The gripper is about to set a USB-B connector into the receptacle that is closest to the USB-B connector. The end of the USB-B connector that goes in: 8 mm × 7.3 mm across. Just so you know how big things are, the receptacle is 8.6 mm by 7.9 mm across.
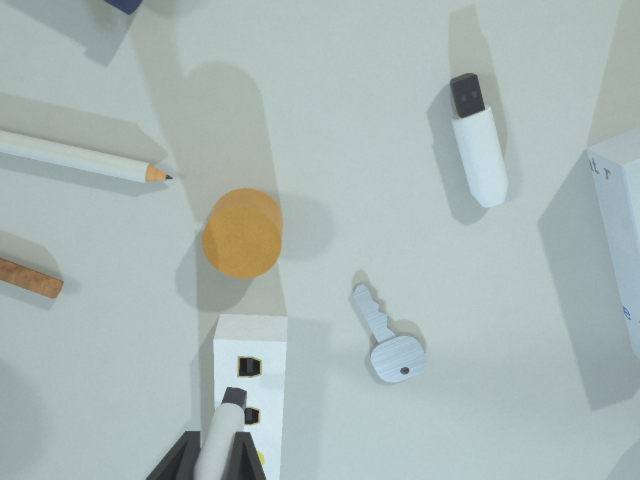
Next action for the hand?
Tilt the USB-B connector's tail end 6° right and 4° farther from the camera, pivoting on its tip. Move the USB-B connector 3.0 mm right and 5.1 mm closer to the camera. Then push it straight in.
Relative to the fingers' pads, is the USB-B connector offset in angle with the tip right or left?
Right
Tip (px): [237, 396]
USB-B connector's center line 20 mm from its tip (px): [225, 433]
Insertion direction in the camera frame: [-0.04, -0.42, 0.91]
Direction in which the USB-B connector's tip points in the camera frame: [0.05, -0.33, 0.94]
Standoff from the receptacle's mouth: 11.0 mm
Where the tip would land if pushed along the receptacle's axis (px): [240, 376]
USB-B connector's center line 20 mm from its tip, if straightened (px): [230, 438]
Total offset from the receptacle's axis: 5.9 mm
